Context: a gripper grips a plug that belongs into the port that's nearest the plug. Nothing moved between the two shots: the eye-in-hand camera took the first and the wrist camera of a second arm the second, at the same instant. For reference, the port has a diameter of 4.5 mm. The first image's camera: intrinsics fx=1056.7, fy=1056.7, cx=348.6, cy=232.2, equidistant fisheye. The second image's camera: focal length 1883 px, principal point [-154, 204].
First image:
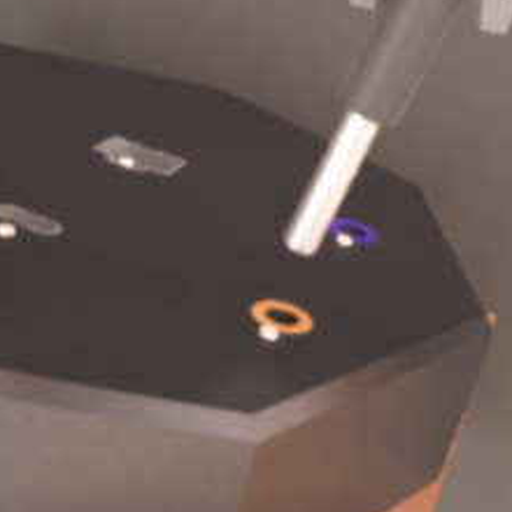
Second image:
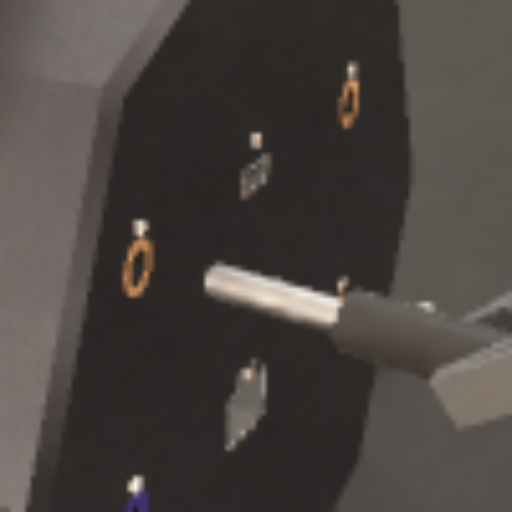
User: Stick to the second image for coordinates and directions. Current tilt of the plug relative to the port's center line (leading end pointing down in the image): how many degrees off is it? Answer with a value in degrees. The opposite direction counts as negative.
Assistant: -5
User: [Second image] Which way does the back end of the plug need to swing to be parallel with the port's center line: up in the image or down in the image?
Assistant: up
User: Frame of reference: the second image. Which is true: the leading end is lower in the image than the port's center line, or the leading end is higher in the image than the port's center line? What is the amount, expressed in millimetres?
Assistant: 0.4 mm higher
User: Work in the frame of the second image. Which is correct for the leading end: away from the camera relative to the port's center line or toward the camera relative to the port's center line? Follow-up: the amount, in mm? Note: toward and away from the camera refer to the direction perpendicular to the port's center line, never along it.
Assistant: 0.2 mm away
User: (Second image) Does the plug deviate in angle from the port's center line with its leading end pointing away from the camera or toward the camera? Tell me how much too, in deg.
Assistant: 9° away
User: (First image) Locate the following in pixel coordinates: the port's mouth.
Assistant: [282, 317]
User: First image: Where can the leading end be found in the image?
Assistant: [297, 247]
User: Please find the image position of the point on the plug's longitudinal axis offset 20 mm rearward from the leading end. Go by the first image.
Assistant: [376, 93]
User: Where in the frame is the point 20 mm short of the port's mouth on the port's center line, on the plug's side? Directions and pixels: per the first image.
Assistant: [326, 158]
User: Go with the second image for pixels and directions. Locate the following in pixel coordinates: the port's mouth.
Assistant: [137, 267]
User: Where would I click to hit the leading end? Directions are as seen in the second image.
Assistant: [210, 278]
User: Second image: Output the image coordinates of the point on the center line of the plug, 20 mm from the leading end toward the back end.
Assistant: [367, 325]
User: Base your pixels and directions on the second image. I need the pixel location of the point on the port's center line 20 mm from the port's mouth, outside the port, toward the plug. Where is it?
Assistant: [301, 301]
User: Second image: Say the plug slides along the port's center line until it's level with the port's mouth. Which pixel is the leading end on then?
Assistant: [139, 264]
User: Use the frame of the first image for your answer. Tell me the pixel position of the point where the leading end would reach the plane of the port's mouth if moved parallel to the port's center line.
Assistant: [278, 317]
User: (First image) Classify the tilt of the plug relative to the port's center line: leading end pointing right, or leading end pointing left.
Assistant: left
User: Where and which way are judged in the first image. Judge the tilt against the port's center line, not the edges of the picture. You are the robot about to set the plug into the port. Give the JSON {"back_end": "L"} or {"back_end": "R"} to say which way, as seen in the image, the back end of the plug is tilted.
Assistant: {"back_end": "R"}
